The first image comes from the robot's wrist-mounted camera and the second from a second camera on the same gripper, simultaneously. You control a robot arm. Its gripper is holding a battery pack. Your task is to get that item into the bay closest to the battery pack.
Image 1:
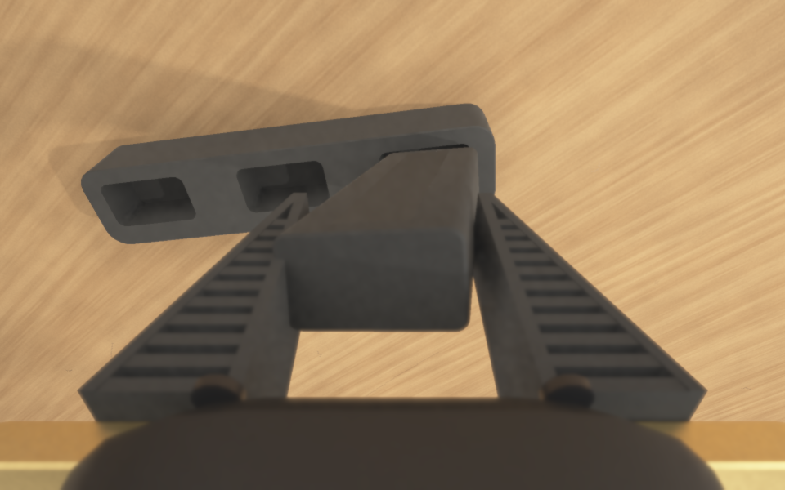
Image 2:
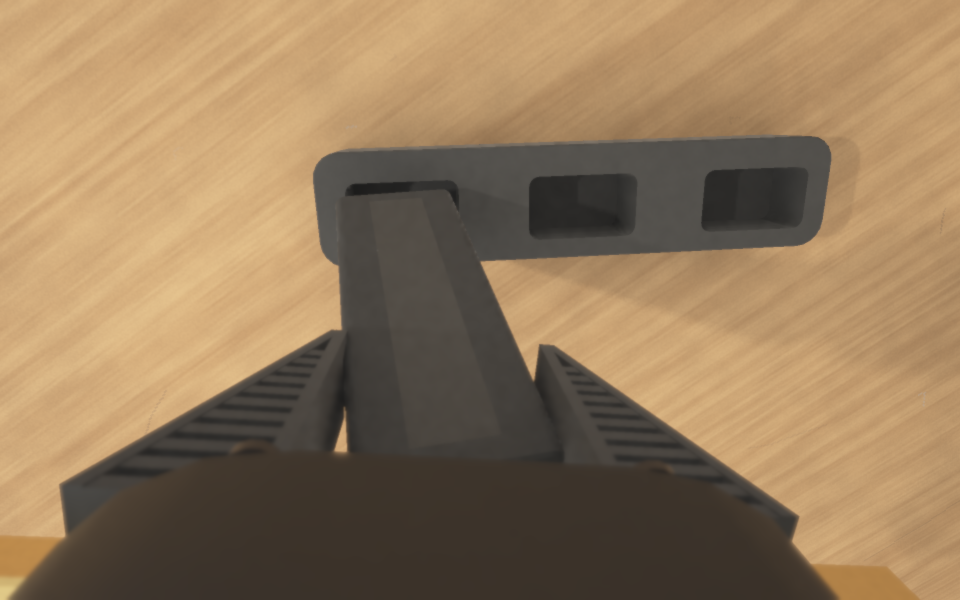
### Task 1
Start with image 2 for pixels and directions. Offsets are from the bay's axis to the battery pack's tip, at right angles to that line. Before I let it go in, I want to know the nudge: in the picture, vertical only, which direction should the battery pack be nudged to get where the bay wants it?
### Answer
Up

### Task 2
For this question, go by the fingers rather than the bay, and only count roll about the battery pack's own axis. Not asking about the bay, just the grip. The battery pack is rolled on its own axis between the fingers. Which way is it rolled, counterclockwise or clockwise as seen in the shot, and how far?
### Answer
Counterclockwise, 5.7°

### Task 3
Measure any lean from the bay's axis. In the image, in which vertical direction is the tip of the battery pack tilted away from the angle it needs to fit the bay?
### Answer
Up

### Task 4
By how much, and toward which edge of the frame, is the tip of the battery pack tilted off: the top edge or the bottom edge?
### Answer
16.9° toward the top edge

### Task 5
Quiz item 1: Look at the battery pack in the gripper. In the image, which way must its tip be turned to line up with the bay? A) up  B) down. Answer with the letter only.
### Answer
B

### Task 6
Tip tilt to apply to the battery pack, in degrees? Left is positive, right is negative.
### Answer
-8.1°

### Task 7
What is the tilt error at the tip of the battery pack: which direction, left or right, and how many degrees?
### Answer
Left, 8.1°

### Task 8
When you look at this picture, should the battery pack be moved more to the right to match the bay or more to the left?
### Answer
right
